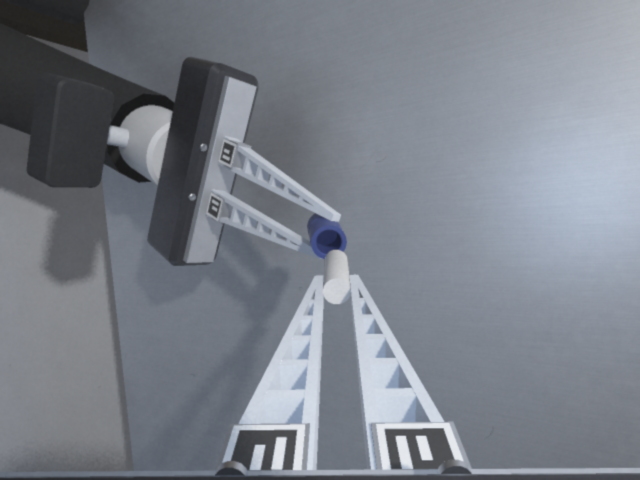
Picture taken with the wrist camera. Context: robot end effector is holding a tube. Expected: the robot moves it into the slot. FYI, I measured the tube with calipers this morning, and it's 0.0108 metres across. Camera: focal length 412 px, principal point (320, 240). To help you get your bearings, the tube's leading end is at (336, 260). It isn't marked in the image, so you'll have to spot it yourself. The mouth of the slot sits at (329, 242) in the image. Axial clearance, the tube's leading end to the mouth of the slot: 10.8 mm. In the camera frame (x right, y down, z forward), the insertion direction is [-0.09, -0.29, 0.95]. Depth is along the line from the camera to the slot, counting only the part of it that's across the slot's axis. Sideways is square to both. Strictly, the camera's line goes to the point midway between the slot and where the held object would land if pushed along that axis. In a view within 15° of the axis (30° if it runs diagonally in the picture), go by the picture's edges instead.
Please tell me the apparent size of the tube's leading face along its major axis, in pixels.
21 px
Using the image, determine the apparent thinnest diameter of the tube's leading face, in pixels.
19 px
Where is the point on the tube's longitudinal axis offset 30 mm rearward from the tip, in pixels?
(336, 285)
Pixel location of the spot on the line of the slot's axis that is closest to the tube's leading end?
(331, 249)
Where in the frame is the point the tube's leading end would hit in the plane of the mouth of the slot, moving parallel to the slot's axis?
(333, 252)
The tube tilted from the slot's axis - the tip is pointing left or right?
right
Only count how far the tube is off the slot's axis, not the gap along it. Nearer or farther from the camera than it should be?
farther
